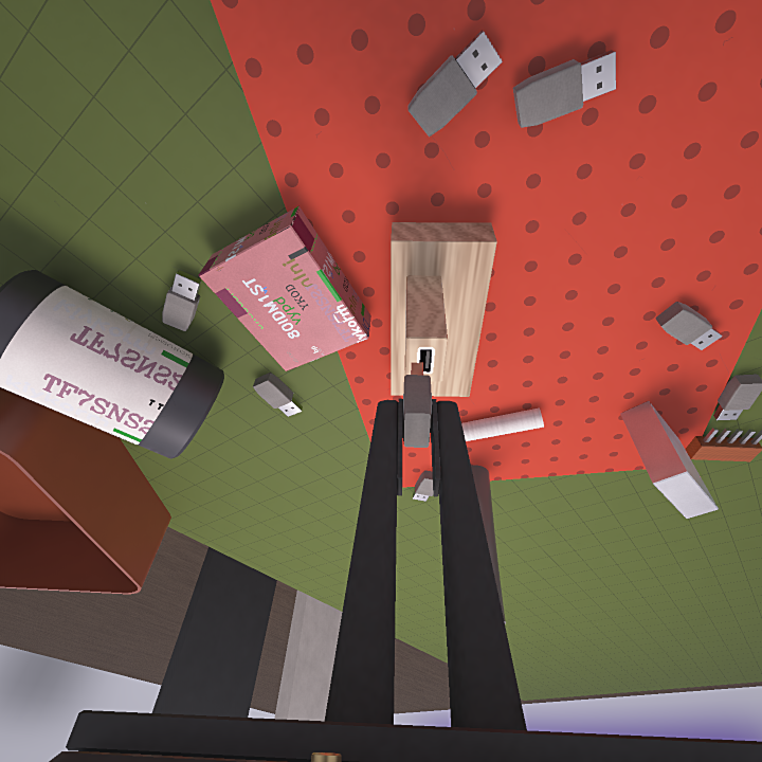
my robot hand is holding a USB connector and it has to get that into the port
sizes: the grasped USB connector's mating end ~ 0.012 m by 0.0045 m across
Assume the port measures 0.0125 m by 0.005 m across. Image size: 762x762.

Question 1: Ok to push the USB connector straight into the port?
Not yet. Tilt the USB connector's tail end 14° away from the camera, pivoting on its tip. Move the USB connector 3.6 mm right and 5.5 mm away from the camera. Then guide it straight in.

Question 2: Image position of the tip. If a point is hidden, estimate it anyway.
(416, 376)

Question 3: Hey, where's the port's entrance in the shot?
(425, 360)

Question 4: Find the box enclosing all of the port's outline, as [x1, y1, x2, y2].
[418, 349, 432, 372]

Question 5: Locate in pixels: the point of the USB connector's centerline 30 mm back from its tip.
(416, 422)

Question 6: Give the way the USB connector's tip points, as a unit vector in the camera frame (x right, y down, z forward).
[0.07, -0.50, 0.87]

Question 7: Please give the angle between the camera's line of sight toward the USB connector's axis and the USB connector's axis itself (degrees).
29°

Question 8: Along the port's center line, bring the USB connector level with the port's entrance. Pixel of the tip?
(416, 350)
